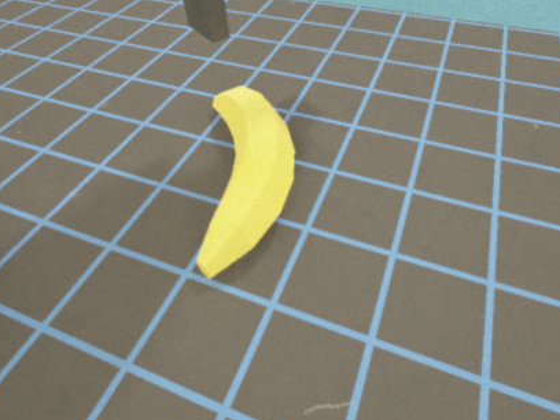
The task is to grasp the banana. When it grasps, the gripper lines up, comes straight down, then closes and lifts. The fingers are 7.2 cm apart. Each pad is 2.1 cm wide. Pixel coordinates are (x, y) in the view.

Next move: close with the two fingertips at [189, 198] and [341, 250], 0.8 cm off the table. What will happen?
It's held firmly, and lifts cleanly.
